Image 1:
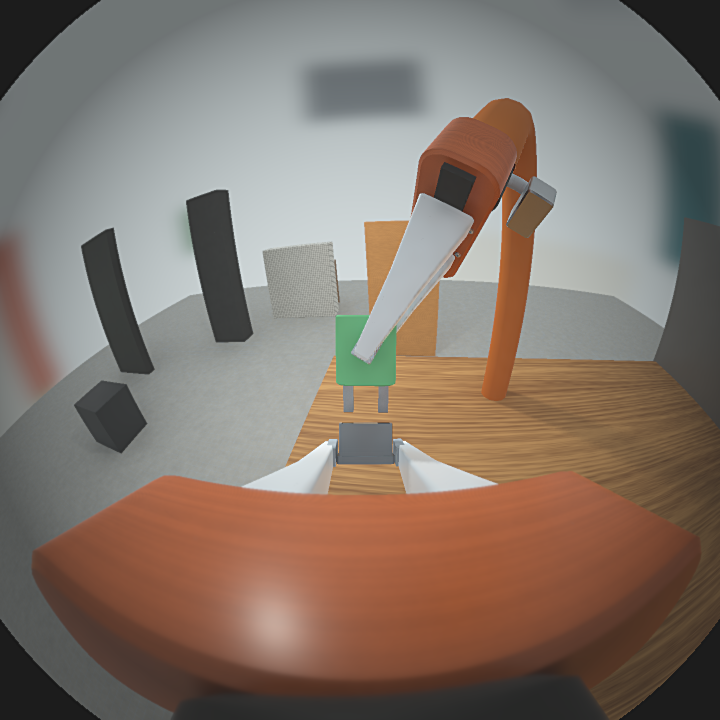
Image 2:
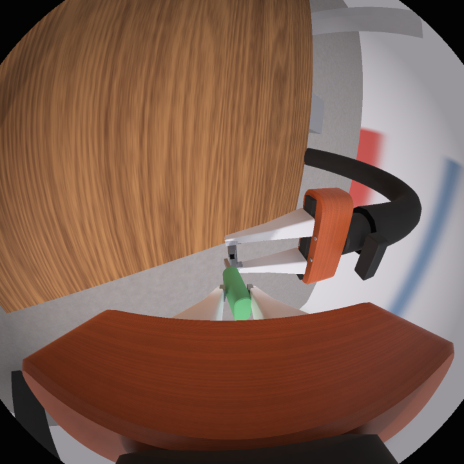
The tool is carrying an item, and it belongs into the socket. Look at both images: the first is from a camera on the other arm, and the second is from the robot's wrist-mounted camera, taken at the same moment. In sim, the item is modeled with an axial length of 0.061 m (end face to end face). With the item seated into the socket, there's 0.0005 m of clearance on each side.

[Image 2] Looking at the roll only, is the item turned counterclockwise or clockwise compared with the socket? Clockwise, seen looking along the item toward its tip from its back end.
Clockwise
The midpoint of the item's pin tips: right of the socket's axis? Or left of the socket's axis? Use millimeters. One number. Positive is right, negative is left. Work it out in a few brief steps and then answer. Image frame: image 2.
Tip at (225, 268), socket at (232, 264)
Gap along the axis ≈ 6.3 mm
Pushed straight in, it lands at (225, 264)
Its miss has a component of 6.9 px left
Scale that way ≈ 0.87 px/mm
Offset = 6.9 / 0.87 = 7.9 mm
=> -7.9
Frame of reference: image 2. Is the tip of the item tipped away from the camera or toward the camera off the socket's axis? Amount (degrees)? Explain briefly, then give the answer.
Tip at (225, 268)
50 mm back along its center line: (239, 301)
If it were straight, that would be at (225, 304)
The difference has a component of 0.6 px toward the camera
At about 0.63 px/mm, that's 0.6 / 0.63 = 1.0 mm
Its back end leans asin(1.0 / 50) = 1° that way, so its tip points away from the camera
=> 1° away
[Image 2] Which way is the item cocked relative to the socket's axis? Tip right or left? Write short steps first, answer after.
Tip at (225, 268)
50 mm back along its center line: (239, 301)
If it were straight, that would be at (225, 304)
The difference has a component of 14.1 px right
At about 1.09 px/mm, that's 14.1 / 1.09 = 12.9 mm
Its back end leans asin(12.9 / 50) = 15° that way, so its tip points left
=> Left
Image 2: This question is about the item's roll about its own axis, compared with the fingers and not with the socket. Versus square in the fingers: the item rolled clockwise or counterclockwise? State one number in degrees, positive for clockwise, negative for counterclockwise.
0
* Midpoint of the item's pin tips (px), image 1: (365, 412)
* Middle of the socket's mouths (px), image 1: (365, 423)
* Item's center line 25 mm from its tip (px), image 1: (365, 373)
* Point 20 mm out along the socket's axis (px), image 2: (233, 276)
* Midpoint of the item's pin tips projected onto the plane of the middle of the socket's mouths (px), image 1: (365, 421)
